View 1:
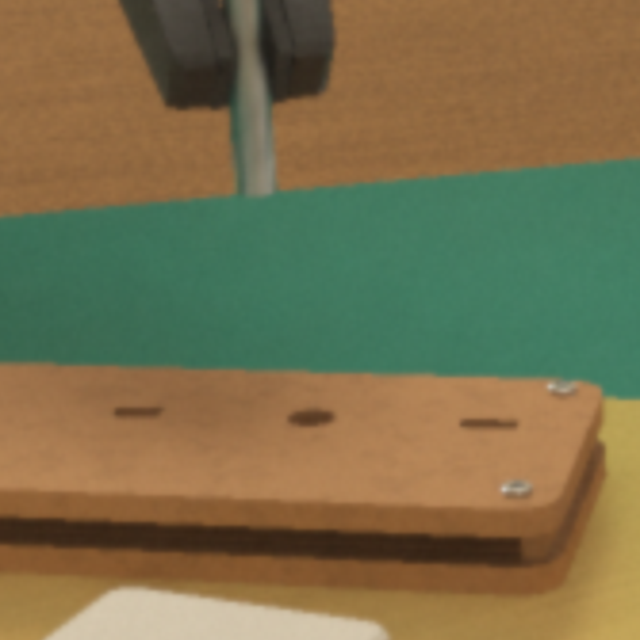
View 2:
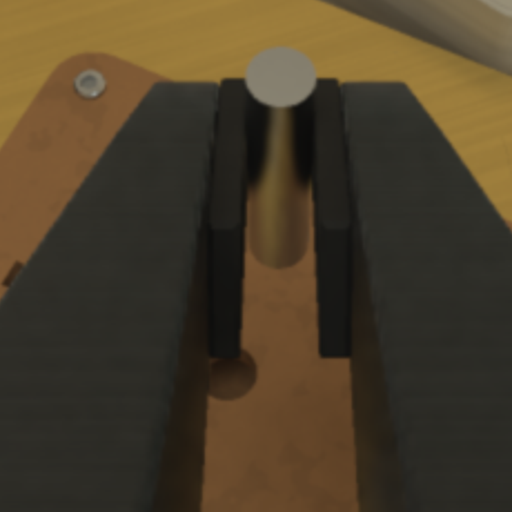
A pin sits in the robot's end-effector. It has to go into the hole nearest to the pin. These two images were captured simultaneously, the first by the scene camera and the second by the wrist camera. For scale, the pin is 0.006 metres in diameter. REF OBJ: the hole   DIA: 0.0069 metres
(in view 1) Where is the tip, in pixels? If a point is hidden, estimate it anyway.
[255, 190]
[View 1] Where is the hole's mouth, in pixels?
[311, 418]
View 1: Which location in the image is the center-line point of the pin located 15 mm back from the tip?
[248, 84]
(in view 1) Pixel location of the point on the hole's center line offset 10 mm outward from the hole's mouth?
[307, 347]
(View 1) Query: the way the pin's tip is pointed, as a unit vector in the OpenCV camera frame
[0.07, 1.00, 0.05]
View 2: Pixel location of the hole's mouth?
[227, 372]
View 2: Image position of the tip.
[278, 241]
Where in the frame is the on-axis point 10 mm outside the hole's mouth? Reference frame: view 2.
[225, 334]
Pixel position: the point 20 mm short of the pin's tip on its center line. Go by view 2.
[280, 140]
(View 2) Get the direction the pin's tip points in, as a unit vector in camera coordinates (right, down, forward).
[-0.01, 0.54, 0.84]
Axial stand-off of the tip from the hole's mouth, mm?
32.7 mm
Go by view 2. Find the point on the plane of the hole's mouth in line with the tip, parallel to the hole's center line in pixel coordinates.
[278, 377]
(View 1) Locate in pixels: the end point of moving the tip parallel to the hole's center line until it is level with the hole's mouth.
[269, 421]
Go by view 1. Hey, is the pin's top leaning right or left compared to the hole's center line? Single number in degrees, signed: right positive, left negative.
-0.6
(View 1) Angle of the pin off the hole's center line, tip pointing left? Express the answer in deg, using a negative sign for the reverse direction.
-0.6
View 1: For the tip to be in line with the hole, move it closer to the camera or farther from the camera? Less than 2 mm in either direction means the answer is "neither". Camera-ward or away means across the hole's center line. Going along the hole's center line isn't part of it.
neither
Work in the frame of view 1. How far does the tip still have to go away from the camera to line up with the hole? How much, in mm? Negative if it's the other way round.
0.7
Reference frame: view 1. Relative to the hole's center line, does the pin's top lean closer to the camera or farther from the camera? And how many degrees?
1.2° farther
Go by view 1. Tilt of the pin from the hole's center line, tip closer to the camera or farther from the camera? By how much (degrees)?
1.2° closer
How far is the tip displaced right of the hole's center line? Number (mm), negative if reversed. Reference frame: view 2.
5.9
